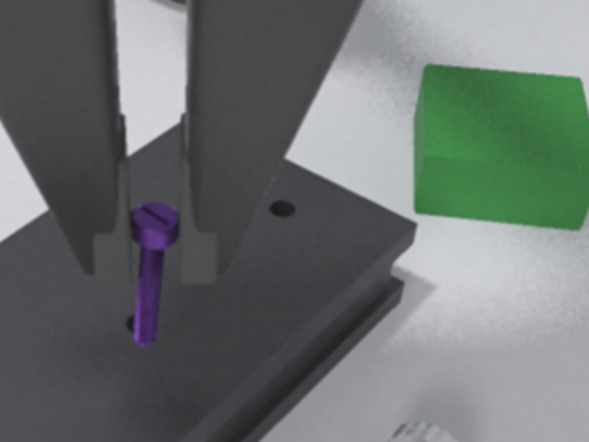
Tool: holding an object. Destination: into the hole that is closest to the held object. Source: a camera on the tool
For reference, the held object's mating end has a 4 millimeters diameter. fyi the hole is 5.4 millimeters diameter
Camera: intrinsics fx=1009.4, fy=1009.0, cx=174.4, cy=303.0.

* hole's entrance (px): [140, 323]
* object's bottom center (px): [144, 338]
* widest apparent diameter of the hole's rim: 30 px
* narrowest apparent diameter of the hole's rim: 21 px
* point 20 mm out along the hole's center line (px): [137, 239]
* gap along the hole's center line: 5.9 mm
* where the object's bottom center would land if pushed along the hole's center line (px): [145, 361]
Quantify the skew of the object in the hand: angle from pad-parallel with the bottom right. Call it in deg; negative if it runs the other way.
-5
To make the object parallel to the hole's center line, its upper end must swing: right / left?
left
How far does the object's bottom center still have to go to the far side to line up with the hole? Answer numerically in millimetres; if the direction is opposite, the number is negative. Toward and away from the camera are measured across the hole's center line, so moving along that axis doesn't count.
9.3
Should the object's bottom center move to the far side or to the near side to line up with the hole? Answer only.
far side
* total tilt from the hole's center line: 5°
